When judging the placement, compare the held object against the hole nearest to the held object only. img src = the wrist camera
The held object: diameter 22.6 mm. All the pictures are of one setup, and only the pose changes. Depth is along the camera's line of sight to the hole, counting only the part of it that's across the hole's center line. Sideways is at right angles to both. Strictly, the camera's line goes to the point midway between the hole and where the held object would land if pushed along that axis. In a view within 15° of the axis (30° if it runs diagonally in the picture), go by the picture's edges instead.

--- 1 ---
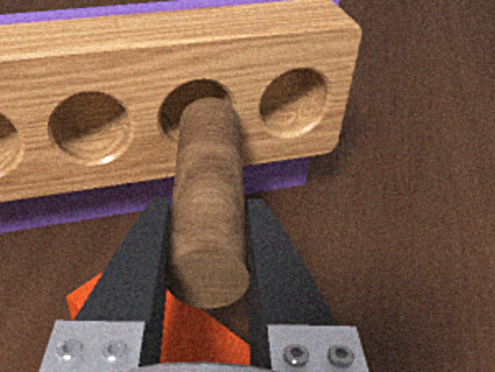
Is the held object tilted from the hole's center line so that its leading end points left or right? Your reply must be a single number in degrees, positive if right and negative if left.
+14
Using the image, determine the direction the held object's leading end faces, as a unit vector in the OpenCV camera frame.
[0.01, -0.66, 0.75]
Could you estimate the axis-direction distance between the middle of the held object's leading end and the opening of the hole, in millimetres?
4.2

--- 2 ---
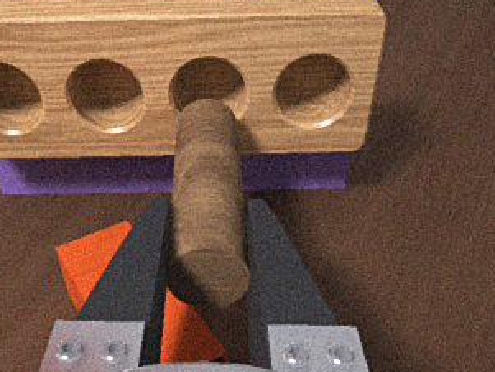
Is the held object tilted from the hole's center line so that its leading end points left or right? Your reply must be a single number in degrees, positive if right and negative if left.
-1
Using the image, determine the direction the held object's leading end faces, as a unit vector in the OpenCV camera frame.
[-0.01, -0.66, 0.75]
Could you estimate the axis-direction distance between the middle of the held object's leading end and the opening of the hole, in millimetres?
10.0

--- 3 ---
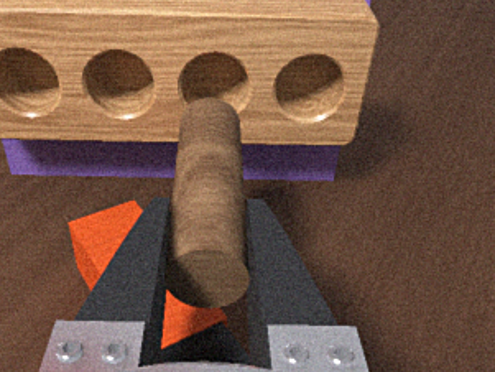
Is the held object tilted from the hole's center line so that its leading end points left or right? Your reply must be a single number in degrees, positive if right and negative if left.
0
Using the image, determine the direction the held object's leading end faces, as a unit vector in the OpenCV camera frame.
[0.01, -0.66, 0.75]
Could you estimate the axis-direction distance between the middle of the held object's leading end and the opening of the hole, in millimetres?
28.9

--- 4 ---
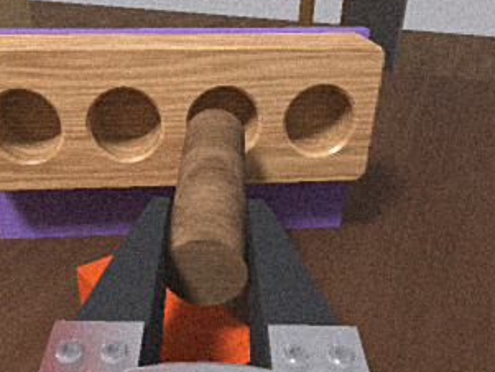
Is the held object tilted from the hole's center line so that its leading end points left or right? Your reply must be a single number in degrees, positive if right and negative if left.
+9
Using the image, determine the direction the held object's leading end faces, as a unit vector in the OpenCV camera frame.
[0.04, -0.59, 0.80]
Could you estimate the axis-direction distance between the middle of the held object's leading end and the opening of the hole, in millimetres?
13.9

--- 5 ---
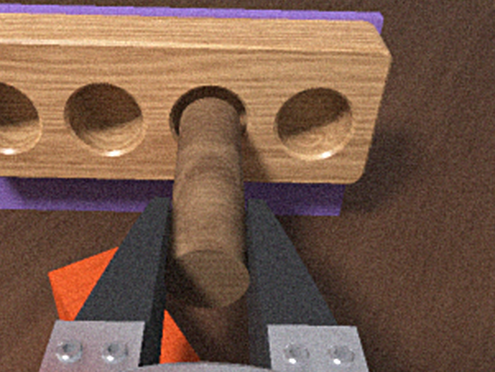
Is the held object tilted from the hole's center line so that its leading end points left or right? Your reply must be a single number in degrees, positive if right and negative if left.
0
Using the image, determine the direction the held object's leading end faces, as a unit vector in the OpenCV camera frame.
[0.01, -0.66, 0.75]
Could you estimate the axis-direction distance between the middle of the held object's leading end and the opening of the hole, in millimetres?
1.2
